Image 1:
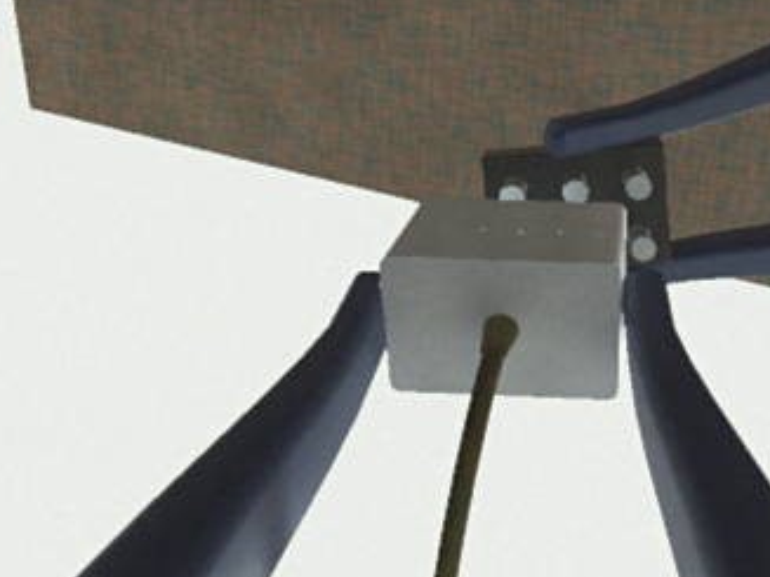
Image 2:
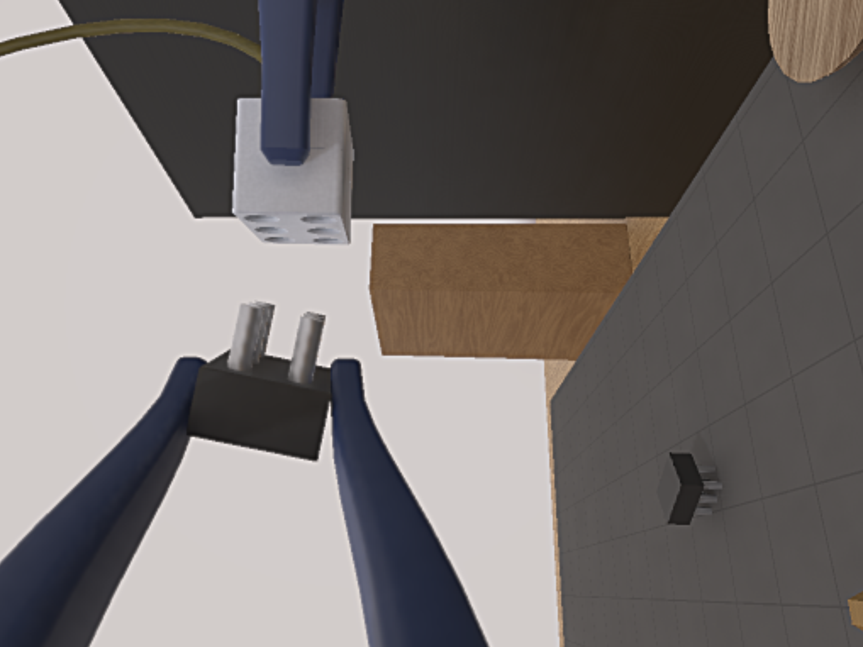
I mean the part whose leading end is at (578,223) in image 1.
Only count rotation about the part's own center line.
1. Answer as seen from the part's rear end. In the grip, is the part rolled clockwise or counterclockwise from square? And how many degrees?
counterclockwise, 1°
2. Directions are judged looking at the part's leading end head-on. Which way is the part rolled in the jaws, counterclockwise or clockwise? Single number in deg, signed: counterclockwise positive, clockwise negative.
-1
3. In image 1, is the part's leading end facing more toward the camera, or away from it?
toward
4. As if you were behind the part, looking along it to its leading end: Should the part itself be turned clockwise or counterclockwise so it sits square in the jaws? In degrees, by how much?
clockwise, 1°
